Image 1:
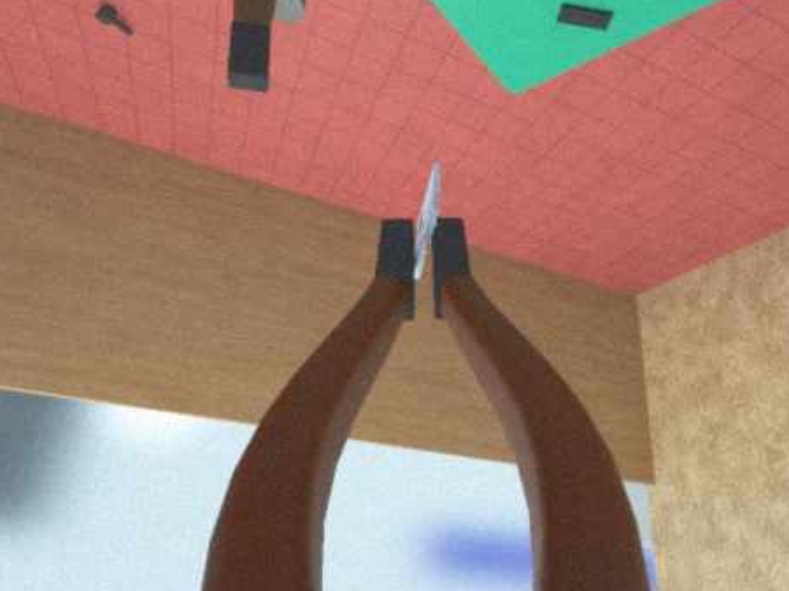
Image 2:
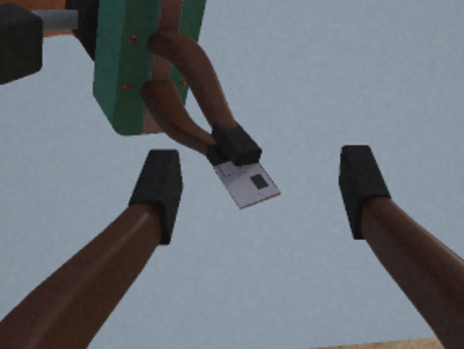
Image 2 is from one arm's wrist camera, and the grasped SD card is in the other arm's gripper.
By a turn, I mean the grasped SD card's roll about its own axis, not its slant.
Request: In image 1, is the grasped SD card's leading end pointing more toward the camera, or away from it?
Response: away
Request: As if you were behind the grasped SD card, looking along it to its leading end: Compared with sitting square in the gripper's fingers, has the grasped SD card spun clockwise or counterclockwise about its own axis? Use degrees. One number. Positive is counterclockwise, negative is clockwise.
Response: -15.0
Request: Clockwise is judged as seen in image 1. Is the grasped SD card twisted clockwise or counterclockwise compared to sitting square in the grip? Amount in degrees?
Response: clockwise, 15.0°
